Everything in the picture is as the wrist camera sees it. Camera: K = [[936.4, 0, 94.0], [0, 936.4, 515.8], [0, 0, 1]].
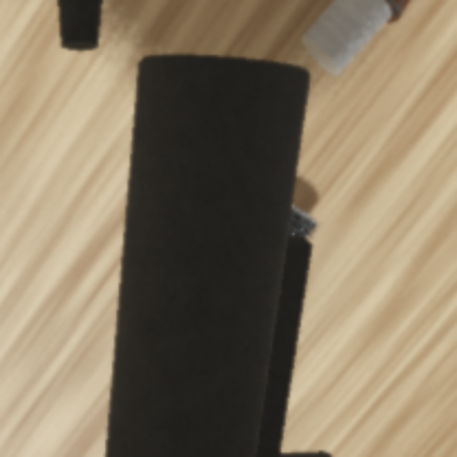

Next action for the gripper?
Tilt the grasped item's tail end 4° right and 7° toward the camera, pivoting on its leading end. Shift the grasped item 10.5 mm left and 0.7 mm toward the camera. Then slide it straight on.
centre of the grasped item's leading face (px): (224, 64)
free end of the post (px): (79, 46)
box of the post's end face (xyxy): [60, 41, 98, 51]
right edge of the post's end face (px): (98, 46)
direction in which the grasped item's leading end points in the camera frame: [0.08, -0.93, -0.36]
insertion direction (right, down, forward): [0.02, -0.97, -0.23]
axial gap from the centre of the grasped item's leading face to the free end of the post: 1.0 mm
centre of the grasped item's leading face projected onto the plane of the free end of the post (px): (225, 49)
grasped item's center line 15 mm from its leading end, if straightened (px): (214, 277)
